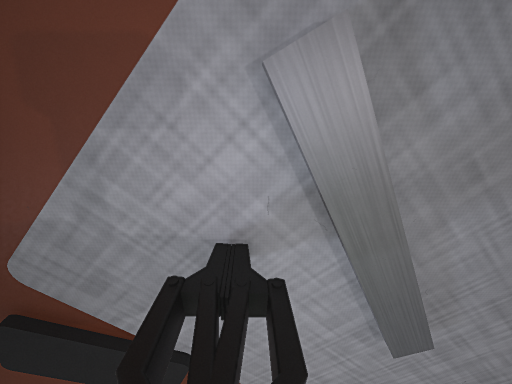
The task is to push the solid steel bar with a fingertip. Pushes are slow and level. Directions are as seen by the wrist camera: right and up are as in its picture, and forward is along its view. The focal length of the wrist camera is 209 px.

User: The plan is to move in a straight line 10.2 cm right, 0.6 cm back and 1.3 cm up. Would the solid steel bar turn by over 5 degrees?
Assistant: Yes.

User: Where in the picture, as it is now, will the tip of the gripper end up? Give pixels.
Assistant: (423, 233)

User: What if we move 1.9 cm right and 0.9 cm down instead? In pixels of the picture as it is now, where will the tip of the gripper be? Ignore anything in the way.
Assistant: (265, 270)
